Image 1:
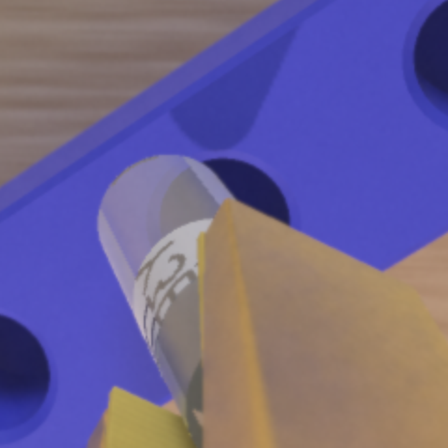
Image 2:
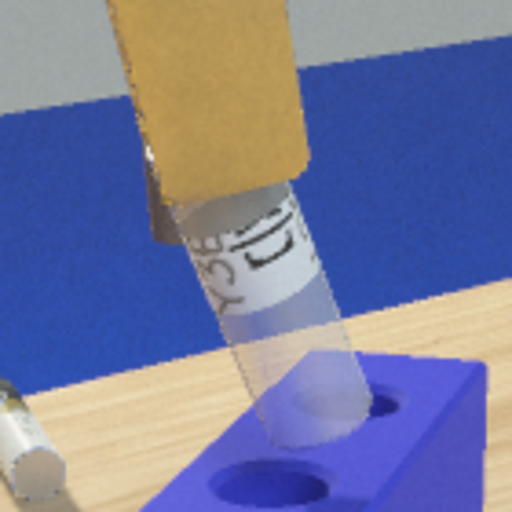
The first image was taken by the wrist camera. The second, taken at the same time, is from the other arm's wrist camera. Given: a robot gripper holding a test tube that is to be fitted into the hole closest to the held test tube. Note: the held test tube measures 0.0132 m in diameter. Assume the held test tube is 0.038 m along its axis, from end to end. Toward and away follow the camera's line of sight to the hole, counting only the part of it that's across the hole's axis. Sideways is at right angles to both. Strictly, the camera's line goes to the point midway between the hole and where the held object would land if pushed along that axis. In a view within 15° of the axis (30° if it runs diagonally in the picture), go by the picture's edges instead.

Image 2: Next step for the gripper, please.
Tilt the test tube's rear end 19° right and 8° to the far side, pivoting on its tip. Shift the test tube 6.0 mm left and 0.9 mm to the near side. Then slide it straight in.
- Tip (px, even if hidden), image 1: (162, 215)
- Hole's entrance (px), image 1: (223, 225)
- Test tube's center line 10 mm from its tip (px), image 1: (185, 252)
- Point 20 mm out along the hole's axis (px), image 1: (201, 285)
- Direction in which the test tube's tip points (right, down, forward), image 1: [-0.21, -0.25, 0.94]
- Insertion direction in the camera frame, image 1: [0.14, -0.17, 0.98]
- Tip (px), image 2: (321, 422)
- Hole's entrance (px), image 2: (273, 482)
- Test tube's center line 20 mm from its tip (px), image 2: (262, 277)
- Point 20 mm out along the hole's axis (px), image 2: (269, 323)
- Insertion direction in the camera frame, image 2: [0.05, 0.90, 0.42]
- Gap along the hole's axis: 7.2 mm
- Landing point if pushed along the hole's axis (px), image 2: (322, 478)
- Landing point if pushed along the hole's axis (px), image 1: (172, 197)
